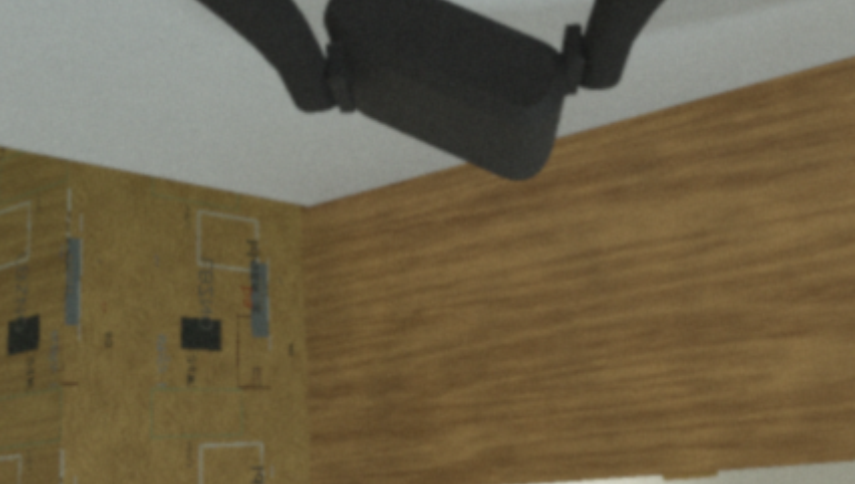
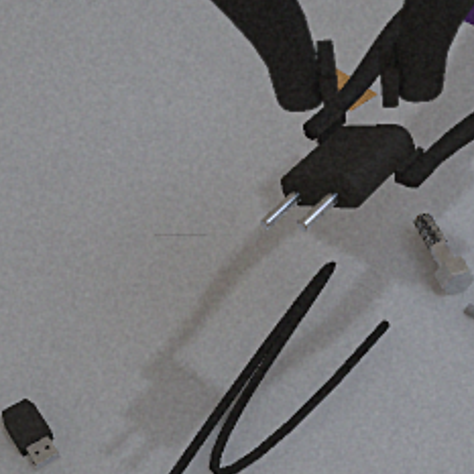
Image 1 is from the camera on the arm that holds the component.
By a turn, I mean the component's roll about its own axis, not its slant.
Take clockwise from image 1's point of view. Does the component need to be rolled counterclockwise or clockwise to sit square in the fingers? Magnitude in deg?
counterclockwise, 29°
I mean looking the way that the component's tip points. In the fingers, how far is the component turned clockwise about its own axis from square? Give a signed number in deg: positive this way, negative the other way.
29
